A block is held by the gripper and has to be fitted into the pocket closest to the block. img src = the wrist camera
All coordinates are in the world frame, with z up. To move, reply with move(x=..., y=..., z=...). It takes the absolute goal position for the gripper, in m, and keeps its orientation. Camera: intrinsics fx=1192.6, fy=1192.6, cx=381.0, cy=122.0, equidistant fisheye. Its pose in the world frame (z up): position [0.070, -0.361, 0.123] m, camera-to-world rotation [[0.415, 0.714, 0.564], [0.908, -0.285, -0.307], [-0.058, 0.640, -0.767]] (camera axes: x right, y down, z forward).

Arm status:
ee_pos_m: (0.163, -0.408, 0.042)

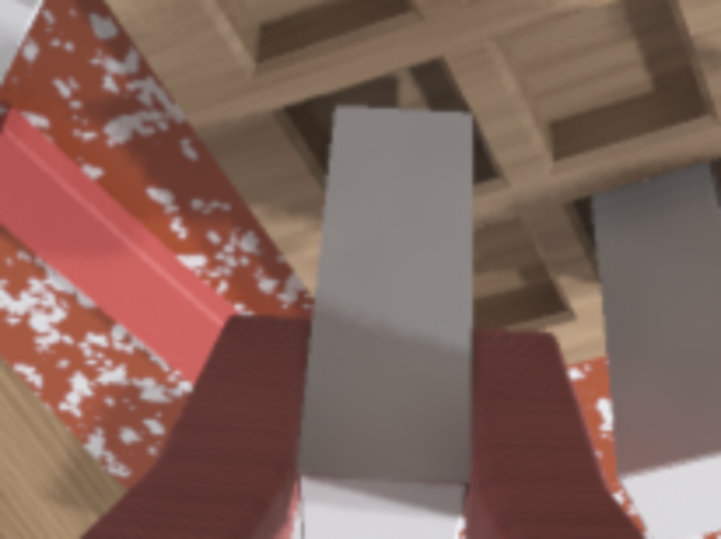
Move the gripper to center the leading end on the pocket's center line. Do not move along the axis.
move(x=0.163, y=-0.409, z=0.042)
